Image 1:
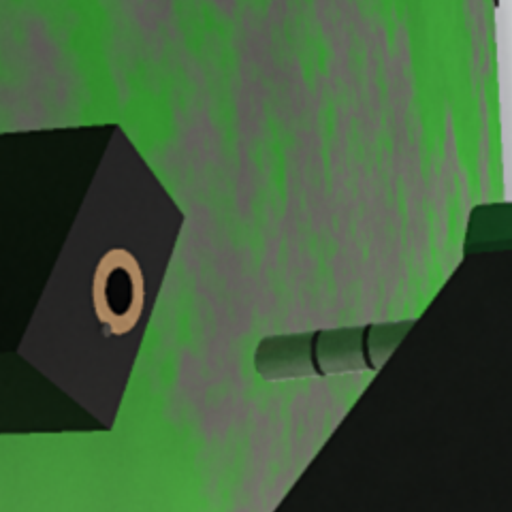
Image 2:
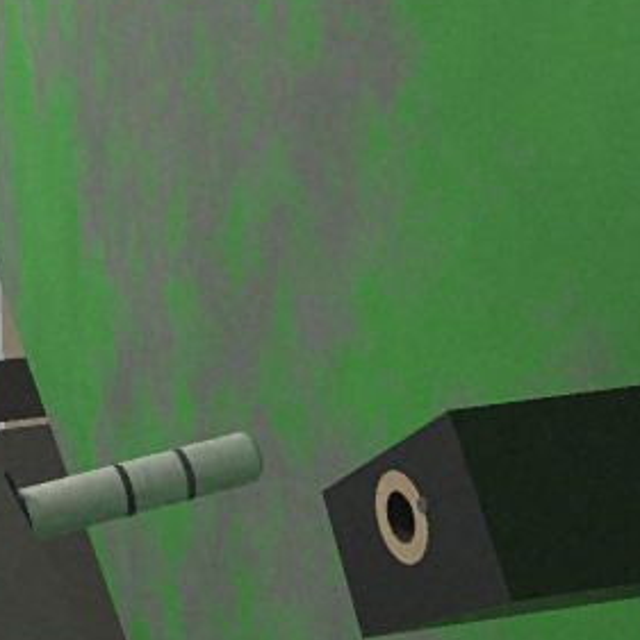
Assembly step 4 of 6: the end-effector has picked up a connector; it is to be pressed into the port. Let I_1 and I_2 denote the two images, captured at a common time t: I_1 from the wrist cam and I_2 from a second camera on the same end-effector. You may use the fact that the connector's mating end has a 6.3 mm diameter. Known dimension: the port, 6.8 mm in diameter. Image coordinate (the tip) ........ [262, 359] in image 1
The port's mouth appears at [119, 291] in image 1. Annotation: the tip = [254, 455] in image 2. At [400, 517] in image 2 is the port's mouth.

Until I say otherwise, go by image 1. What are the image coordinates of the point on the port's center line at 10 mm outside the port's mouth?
[186, 287]

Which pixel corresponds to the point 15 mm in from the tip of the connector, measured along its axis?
[361, 348]

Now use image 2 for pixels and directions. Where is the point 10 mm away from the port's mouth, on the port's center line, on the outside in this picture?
[324, 527]

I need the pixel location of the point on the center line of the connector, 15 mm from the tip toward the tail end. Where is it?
[137, 486]

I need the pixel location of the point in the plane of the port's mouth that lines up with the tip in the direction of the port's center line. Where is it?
[406, 435]

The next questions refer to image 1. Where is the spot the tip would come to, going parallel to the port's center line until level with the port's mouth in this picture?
[134, 365]

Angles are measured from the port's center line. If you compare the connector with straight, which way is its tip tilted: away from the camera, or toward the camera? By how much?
Away from the camera, 6 degrees

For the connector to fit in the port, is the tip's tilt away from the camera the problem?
Yes

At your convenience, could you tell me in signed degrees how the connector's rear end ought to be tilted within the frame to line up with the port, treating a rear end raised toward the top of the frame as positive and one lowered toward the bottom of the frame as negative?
-4°

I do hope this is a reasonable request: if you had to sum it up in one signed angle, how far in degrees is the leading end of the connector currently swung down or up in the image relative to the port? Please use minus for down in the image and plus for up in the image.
-4°

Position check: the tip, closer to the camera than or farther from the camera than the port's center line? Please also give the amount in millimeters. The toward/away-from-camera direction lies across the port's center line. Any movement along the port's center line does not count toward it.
4 mm farther

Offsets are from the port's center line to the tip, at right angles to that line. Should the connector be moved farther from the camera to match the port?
No
